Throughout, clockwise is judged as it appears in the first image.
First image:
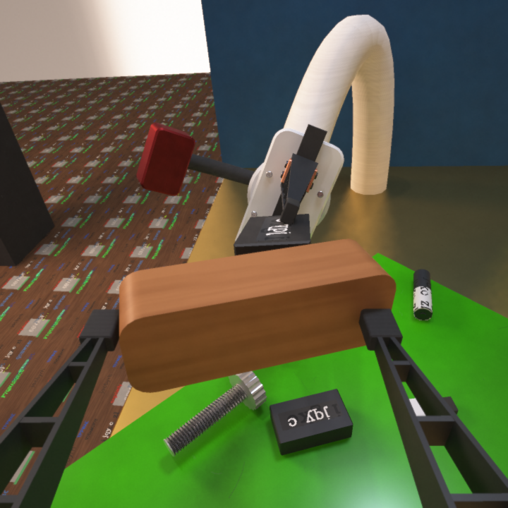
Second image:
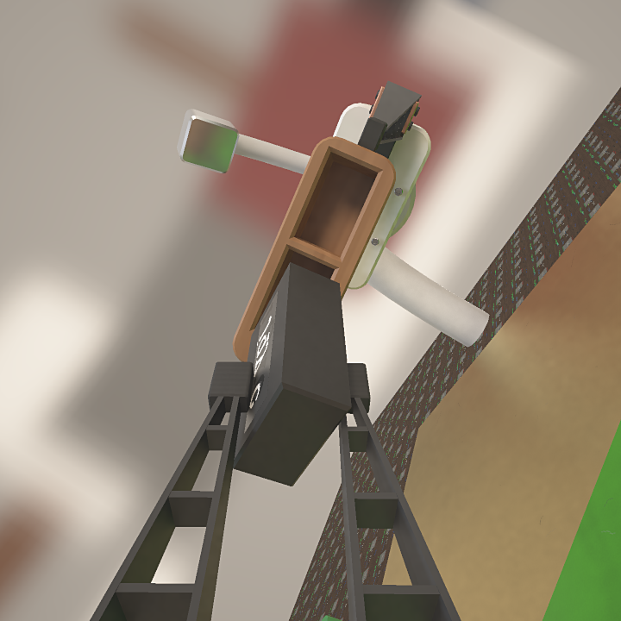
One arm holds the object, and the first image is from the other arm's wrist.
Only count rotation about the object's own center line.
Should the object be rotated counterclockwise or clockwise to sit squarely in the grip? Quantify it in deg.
Clockwise, 25°

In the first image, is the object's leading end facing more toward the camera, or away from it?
Toward

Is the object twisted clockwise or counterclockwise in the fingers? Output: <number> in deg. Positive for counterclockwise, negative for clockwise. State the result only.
25
